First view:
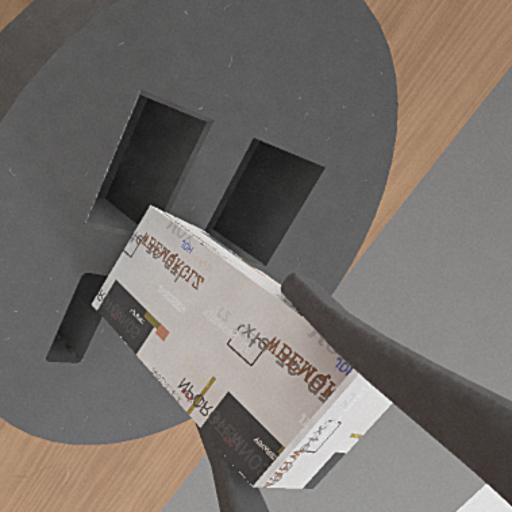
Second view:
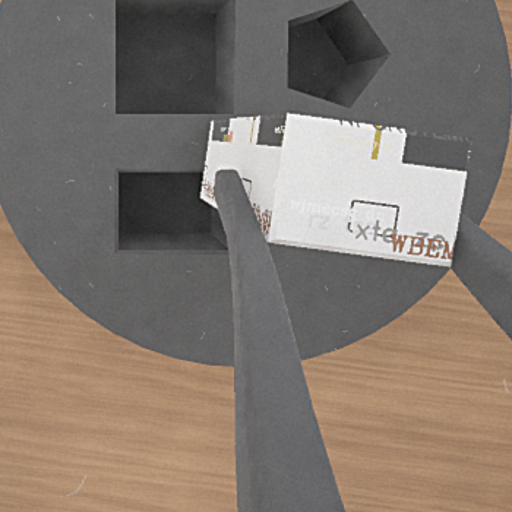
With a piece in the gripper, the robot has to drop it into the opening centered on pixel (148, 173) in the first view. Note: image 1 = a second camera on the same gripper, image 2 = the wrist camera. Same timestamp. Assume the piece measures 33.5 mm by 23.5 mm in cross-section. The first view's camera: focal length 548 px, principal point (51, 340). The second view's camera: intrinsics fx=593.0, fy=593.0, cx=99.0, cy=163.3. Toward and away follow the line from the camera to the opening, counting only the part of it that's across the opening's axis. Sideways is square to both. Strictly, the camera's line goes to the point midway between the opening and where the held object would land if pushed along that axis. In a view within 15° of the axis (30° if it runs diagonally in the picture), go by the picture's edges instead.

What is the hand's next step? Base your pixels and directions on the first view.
Roll the piece 8° counterclockwise, as seen from its rear end. Move the piece 20.6 mm up in the image and 21.2 mm toward the camera. Then push it straight in.
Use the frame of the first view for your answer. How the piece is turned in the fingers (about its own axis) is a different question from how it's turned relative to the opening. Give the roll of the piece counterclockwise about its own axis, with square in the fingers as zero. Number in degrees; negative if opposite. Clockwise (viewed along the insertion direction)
-8
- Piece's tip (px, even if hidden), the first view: (145, 265)
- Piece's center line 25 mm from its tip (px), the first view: (194, 308)
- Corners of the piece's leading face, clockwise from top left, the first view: (149, 208), (197, 230), (142, 315), (94, 300)
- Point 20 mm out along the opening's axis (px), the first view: (192, 202)
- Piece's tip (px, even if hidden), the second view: (260, 166)
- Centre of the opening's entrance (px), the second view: (174, 211)
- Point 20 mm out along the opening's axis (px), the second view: (183, 221)
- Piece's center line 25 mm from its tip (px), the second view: (285, 171)
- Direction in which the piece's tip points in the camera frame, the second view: [0.00, -0.06, 1.00]
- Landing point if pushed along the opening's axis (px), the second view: (260, 166)
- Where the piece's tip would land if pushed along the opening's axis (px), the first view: (145, 265)
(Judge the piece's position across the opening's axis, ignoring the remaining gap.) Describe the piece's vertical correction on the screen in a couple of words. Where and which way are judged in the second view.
Move it down
